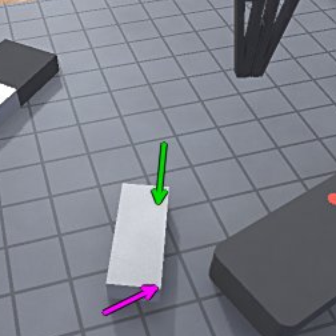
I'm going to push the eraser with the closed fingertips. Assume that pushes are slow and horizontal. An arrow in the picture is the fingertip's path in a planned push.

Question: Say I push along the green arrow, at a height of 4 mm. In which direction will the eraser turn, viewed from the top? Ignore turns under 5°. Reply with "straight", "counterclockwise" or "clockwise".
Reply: straight
